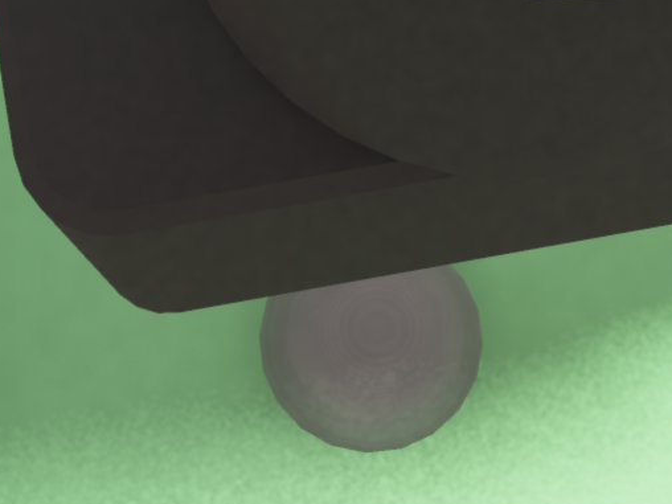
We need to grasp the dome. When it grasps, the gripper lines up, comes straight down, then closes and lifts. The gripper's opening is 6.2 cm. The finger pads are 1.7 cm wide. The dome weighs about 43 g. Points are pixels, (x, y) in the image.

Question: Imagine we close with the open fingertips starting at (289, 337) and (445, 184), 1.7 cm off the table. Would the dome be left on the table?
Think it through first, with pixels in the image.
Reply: Way in: a finger hits the dome at (305, 351).
Answer: Yes
